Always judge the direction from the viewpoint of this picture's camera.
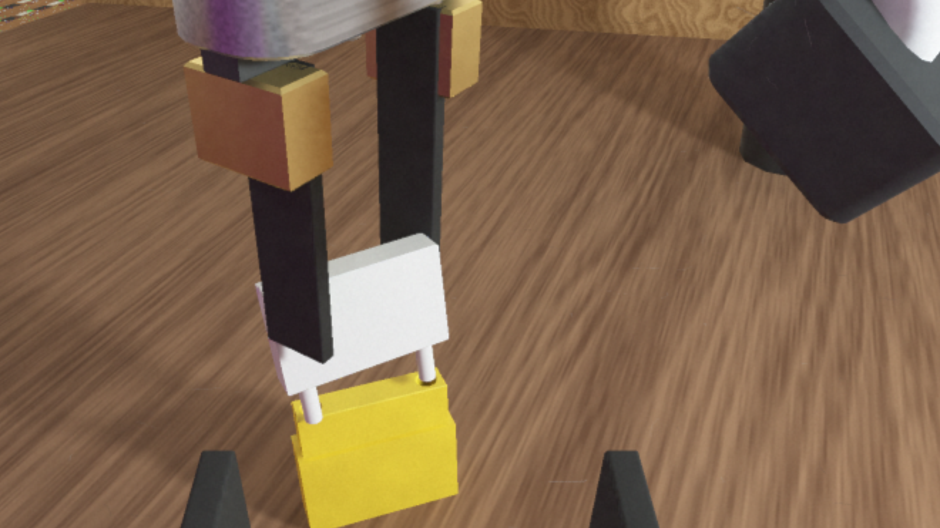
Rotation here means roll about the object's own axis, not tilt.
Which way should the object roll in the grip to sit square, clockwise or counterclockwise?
counterclockwise
